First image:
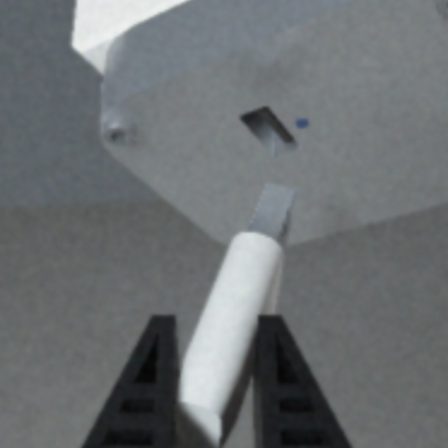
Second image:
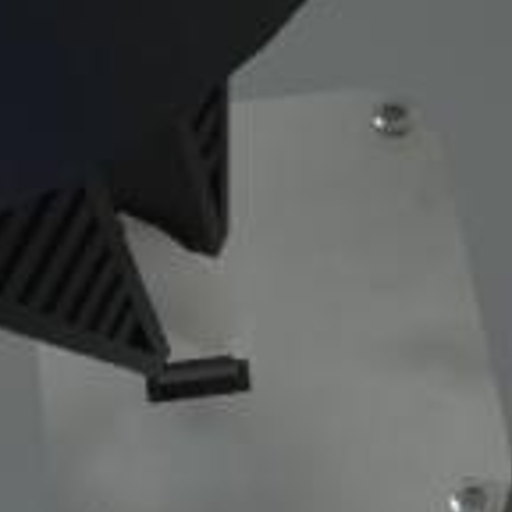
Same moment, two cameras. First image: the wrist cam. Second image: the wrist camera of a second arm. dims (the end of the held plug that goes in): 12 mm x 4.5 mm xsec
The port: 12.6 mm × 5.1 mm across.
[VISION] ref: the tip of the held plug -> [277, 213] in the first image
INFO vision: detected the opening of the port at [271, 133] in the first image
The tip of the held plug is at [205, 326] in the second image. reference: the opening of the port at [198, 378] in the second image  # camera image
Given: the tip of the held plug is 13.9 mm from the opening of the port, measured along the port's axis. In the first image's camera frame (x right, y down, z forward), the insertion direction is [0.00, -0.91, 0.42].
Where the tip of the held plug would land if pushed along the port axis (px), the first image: [274, 137]
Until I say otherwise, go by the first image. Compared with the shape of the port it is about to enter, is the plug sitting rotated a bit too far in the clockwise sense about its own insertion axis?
Yes
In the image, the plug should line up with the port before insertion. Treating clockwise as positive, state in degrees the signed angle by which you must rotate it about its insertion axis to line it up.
-31°
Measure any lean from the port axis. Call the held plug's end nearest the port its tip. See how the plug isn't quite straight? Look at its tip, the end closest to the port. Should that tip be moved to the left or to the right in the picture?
Left
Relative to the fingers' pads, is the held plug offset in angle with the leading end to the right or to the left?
Right
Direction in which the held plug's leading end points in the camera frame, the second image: [0.31, 0.20, 0.93]
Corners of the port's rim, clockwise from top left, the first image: [237, 116], [267, 105], [302, 148], [274, 158]
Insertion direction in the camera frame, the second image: [0.00, 0.41, 0.91]
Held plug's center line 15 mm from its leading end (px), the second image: [153, 293]
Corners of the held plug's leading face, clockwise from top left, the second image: [165, 292], [261, 322], [247, 361], [151, 330]
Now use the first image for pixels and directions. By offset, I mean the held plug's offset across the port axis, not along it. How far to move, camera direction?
1.2 mm toward the camera.
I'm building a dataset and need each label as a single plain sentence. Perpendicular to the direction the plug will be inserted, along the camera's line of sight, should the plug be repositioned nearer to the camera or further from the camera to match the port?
It should be repositioned nearer to the camera.
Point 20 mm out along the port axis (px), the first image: [275, 245]
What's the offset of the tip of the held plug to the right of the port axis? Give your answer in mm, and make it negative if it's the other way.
0.6
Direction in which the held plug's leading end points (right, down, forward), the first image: [0.31, -0.76, 0.58]
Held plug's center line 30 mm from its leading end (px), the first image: [217, 377]
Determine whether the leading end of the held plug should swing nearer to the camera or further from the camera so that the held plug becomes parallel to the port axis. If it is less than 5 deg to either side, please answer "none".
Nearer
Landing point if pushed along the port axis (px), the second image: [209, 376]
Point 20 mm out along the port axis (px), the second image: [191, 302]
